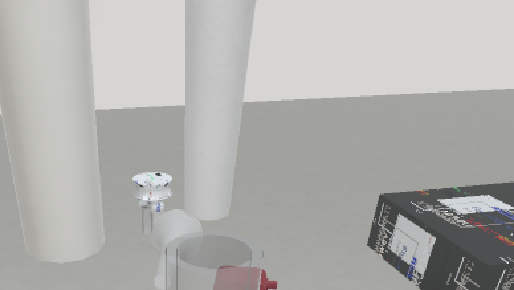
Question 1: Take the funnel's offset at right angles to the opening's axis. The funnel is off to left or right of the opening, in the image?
Left
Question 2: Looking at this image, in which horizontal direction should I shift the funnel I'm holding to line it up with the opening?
To the right.
